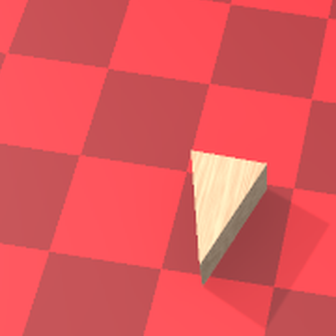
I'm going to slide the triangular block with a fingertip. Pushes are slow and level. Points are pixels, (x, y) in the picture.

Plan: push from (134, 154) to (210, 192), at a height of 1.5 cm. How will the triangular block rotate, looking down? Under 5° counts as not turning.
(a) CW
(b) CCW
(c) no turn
a
